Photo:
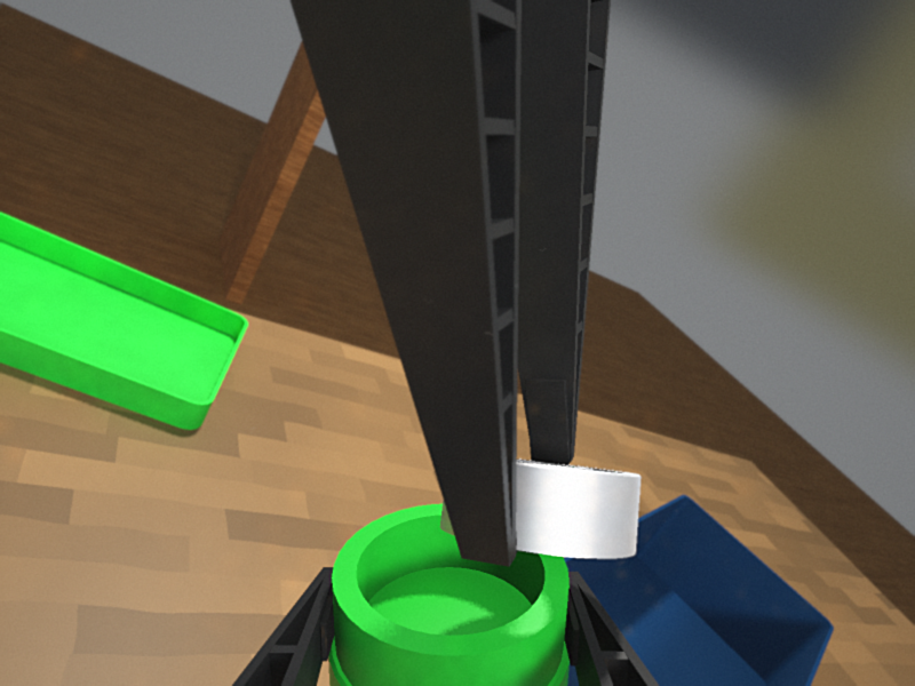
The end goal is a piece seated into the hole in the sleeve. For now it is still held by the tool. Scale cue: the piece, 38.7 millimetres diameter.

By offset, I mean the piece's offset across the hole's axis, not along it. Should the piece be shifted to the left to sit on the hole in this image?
Yes
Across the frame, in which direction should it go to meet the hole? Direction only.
left
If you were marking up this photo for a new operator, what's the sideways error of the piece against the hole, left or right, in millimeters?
Right, 17.1 mm
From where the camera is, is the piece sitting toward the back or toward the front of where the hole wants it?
front
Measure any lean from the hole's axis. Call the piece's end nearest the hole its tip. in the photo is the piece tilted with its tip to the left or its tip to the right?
left
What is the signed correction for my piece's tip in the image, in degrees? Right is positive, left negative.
3°
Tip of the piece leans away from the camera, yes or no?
No
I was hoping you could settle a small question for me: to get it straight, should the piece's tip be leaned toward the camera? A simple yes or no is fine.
No
